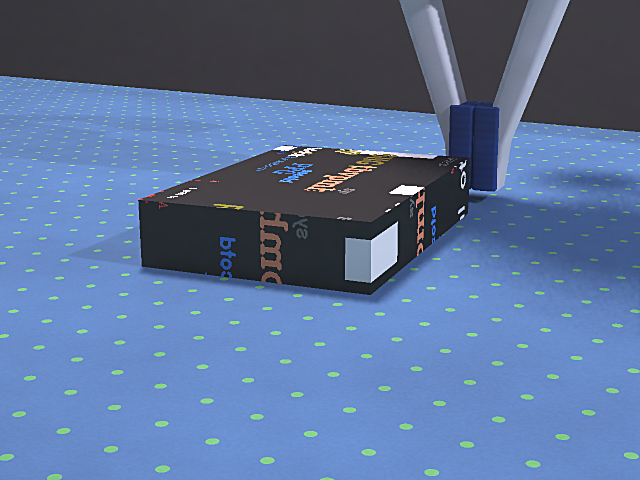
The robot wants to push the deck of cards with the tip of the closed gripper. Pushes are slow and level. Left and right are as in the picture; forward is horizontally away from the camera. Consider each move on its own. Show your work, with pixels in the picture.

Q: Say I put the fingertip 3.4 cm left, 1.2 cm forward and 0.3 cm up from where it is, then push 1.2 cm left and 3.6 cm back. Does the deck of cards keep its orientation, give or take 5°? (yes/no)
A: Center of mass: [320, 207]
Path: [380, 170] to [352, 191]
Looking along the push, its line passes 0.1 cm left of the center of mass.
That leaves almost no lever to turn it.
Answer: yes

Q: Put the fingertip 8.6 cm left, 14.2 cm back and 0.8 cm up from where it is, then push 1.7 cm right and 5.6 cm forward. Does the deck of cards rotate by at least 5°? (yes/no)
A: Center of mass: [320, 207]
Path: [194, 281] to [277, 221]
Looking along the push, its line passes 0.3 cm left of the center of mass.
That leaves almost no lever to turn it.
Answer: no

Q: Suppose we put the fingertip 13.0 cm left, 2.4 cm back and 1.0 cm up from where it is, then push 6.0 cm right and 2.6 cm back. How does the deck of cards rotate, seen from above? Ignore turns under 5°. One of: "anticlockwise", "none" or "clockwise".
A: Center of mass: [320, 207]
Path: [107, 174] to [281, 189]
The line of the push goes through the center of mass.
That leaves almost no lever to turn it.
Answer: none
